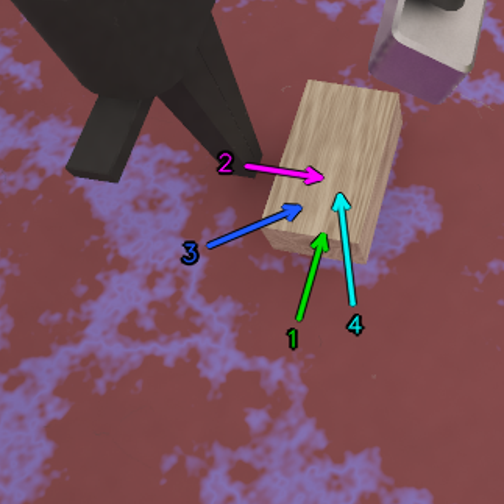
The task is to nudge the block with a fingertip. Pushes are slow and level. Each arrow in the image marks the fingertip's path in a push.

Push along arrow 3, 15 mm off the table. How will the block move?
It slides, and turns counterclockwise by about 15° (seen from above).
